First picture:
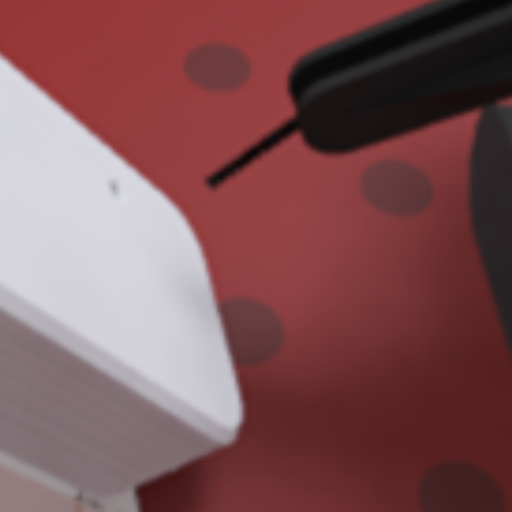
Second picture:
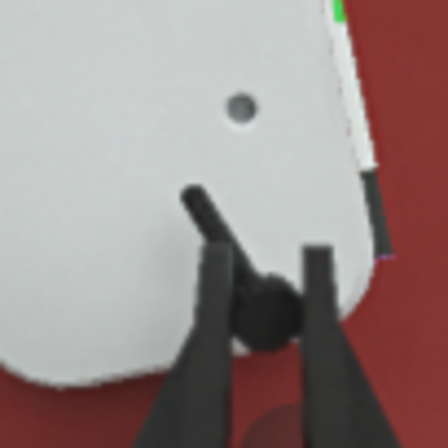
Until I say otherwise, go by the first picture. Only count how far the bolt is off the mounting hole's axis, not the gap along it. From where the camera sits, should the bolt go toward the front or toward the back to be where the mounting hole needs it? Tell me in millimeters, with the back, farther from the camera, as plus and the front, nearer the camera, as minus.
+1 mm

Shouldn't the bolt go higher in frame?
Yes

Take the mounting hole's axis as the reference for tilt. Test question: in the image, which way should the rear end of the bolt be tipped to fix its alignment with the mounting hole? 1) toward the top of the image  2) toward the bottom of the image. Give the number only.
2

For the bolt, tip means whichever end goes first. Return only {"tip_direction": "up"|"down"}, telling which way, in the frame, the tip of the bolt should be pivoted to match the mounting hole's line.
{"tip_direction": "up"}

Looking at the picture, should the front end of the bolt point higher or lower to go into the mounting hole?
higher

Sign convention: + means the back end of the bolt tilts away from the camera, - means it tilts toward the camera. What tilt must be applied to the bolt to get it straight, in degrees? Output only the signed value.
-18.7

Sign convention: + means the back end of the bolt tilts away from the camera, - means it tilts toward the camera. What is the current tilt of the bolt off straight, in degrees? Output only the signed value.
+18.7
